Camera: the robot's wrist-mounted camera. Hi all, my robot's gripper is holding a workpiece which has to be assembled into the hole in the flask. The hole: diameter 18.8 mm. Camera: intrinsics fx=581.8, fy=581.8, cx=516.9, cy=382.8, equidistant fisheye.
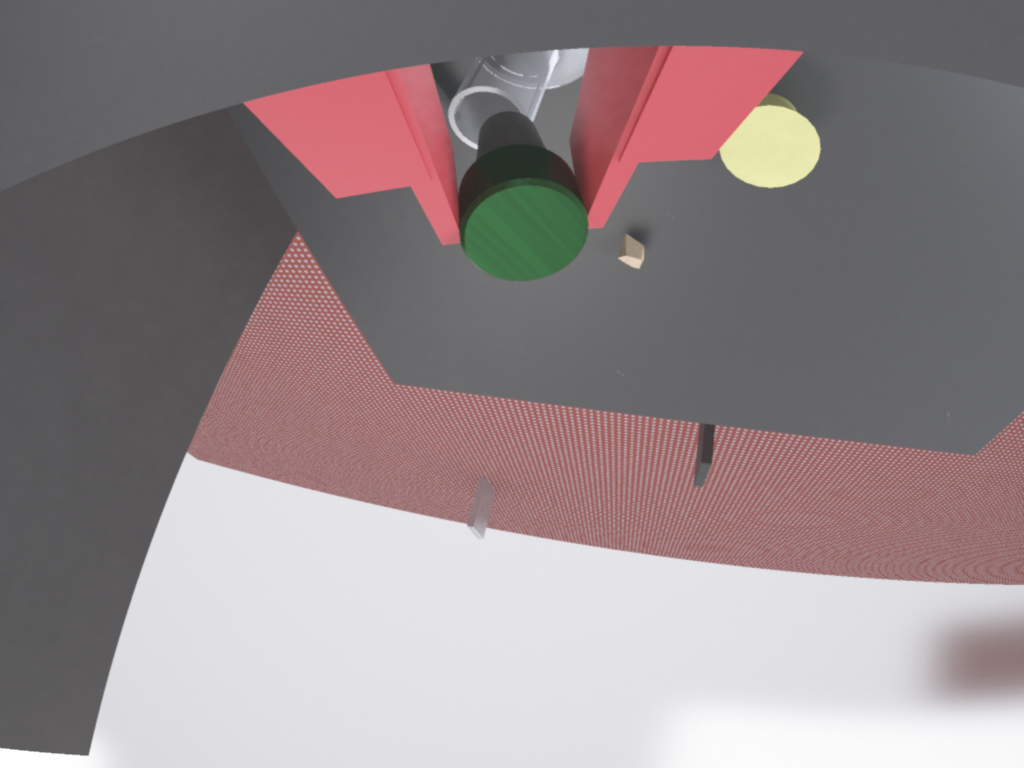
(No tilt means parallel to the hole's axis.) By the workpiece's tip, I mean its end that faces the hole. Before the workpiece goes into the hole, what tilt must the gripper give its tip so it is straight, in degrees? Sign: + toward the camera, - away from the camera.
+16°

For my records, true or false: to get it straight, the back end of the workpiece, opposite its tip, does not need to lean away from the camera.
False

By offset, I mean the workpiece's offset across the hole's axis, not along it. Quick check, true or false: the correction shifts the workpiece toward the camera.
False

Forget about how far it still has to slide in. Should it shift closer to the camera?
No

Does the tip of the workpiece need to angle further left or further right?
Further right

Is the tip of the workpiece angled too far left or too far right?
Too far left

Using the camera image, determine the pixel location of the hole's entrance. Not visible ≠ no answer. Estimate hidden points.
(488, 120)

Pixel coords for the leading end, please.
(507, 137)

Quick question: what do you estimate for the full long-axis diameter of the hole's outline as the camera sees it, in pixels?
71

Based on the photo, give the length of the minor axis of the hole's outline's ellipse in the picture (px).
54

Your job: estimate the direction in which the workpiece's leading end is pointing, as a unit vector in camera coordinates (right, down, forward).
[-0.09, -0.78, 0.61]

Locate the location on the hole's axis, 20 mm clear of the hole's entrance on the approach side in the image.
(467, 168)

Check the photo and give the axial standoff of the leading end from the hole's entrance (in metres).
0.0067

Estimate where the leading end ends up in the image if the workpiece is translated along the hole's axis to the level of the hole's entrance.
(514, 122)

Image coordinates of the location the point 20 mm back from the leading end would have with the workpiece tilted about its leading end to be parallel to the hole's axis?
(487, 188)
